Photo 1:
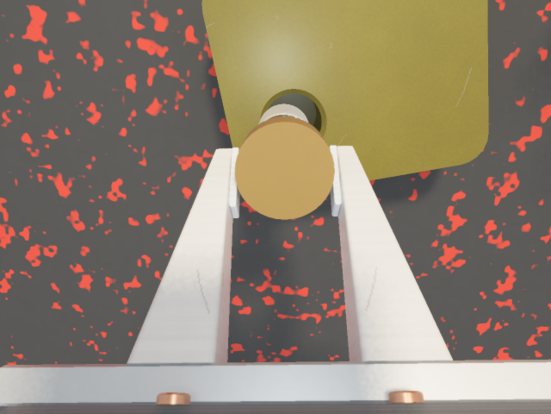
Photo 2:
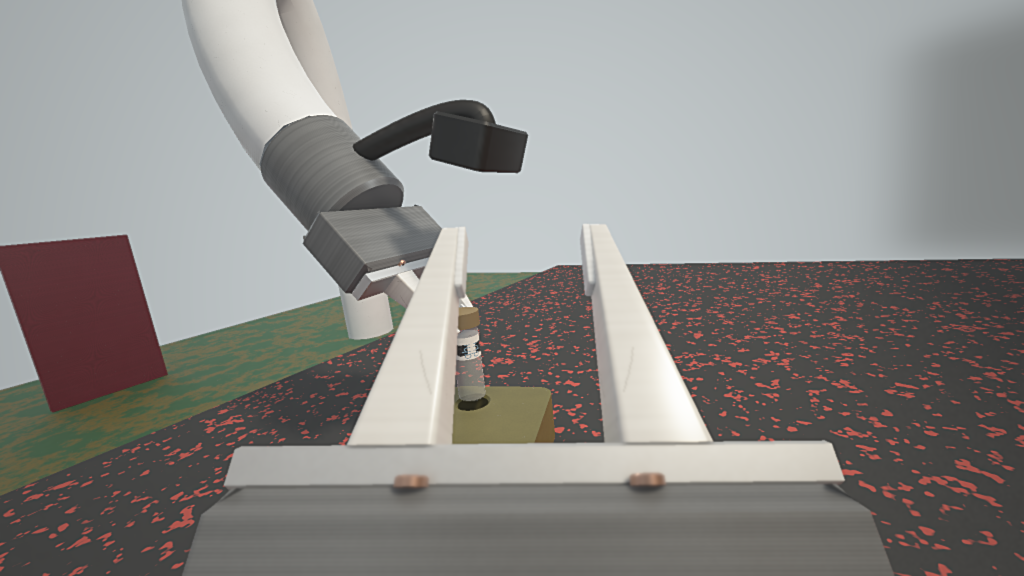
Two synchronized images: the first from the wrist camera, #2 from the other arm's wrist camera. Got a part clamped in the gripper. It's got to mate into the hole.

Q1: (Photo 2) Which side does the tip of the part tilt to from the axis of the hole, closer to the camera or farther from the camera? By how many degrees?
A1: 0°

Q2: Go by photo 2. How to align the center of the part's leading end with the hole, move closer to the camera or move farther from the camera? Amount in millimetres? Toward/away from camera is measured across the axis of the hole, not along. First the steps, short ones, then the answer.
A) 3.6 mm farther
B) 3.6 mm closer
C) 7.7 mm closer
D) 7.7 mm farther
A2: Tip at (472, 396), hole at (472, 401)
Gap along the axis ≈ 2.2 mm
Pushed straight in, it lands at (472, 399)
Its miss has a component of 2.6 px farther from the camera
Scale that way ≈ 0.72 px/mm
Offset = 2.6 / 0.72 = 3.6 mm
Final answer: B
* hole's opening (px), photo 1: (293, 123)
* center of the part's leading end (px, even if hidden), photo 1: (283, 129)
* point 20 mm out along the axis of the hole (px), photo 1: (295, 133)
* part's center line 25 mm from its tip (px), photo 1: (284, 144)
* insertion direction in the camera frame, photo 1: [0.01, -0.34, 0.94]
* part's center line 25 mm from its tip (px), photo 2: (467, 358)
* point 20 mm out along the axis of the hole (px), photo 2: (468, 371)
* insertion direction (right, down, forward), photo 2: [0.11, 0.97, 0.20]
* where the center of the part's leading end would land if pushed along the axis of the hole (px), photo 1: (283, 128)
